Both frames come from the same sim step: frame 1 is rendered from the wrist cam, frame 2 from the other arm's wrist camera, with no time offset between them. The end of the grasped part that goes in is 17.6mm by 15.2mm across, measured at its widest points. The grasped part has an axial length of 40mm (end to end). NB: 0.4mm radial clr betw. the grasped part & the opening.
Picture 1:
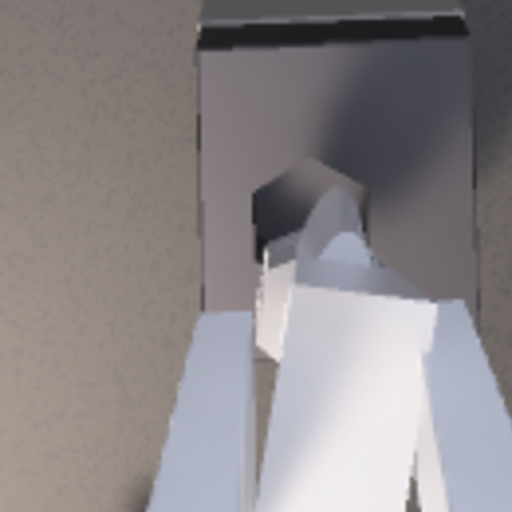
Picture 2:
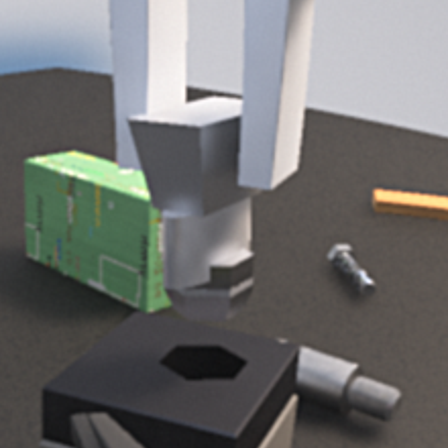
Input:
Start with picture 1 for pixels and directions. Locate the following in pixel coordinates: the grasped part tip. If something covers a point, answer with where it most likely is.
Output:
x=317, y=272
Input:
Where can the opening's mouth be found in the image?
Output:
x=310, y=224
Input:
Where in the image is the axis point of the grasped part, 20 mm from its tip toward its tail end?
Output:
x=327, y=348
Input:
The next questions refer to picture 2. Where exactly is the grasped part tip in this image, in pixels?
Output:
x=207, y=309
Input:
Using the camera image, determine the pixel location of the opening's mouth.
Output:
x=203, y=362
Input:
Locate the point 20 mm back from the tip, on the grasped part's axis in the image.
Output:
x=208, y=212
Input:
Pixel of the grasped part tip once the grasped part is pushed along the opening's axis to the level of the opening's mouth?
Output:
x=204, y=357
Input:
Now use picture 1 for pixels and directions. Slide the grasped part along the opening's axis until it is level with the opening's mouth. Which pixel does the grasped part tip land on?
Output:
x=315, y=238
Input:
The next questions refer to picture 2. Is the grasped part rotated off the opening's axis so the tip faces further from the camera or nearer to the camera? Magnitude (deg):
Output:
1° nearer
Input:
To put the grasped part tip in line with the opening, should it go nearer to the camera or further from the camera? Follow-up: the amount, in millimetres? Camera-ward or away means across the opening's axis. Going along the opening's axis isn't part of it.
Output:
2.1 mm nearer
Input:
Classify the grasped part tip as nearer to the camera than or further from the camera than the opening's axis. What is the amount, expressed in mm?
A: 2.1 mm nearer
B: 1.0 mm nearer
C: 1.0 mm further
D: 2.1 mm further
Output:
D
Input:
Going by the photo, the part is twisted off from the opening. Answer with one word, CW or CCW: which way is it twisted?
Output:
CW
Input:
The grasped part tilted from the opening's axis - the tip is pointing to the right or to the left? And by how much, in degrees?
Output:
2° right
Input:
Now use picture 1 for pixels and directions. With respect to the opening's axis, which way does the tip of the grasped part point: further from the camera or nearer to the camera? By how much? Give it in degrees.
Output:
0°
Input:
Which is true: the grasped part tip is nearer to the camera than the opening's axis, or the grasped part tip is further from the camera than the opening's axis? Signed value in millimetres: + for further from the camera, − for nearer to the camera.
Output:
2.0
